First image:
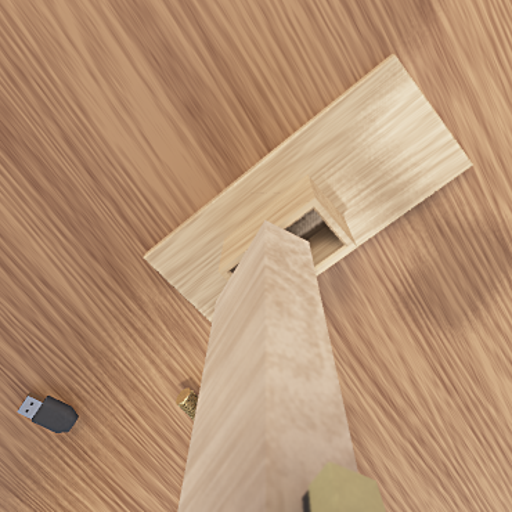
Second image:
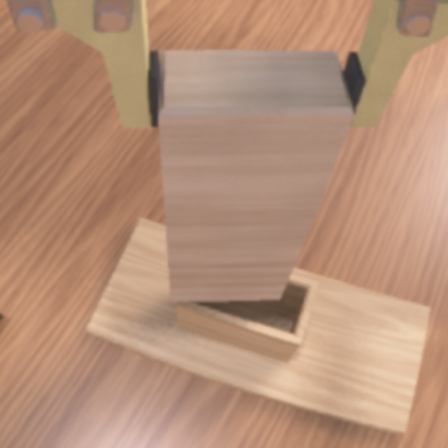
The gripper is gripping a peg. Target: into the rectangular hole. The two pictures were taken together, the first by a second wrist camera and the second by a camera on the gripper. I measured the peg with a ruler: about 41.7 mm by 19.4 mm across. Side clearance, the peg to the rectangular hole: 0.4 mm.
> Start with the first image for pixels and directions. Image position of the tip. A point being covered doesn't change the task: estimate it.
[261, 271]

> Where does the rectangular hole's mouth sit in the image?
[286, 259]

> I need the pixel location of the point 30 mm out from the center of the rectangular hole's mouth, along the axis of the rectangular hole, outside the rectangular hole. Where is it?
[291, 304]

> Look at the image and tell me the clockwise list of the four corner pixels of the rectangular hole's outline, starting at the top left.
[229, 272], [313, 209], [345, 246], [262, 305]

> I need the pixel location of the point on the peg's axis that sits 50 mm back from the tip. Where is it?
[259, 361]

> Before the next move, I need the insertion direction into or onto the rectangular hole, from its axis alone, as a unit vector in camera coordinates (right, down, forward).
[0.00, -0.32, 0.95]

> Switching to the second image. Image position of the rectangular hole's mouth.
[249, 293]

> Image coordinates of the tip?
[224, 278]

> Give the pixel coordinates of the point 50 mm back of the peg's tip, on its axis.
[234, 217]

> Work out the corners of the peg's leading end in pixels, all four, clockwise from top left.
[174, 259], [272, 257], [276, 297], [173, 299]

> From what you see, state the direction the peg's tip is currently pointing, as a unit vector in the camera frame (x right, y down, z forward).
[0.01, 0.63, 0.78]

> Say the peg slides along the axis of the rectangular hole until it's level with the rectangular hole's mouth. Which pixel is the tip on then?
[224, 279]

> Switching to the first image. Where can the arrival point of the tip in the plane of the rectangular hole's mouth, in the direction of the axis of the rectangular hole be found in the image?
[261, 270]

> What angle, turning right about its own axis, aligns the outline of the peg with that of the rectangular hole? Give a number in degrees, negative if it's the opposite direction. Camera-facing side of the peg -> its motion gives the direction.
21

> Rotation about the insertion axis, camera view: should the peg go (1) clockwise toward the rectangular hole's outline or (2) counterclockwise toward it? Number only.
1

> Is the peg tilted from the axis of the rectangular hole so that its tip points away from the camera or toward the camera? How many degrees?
0°

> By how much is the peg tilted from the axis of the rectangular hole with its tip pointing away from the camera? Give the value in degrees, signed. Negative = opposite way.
0

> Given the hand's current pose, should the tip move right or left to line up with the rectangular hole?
Right

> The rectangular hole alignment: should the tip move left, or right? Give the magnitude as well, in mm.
Right, 10.4 mm

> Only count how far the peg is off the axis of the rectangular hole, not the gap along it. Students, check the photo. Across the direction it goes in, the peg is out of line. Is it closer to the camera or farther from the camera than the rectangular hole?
Farther
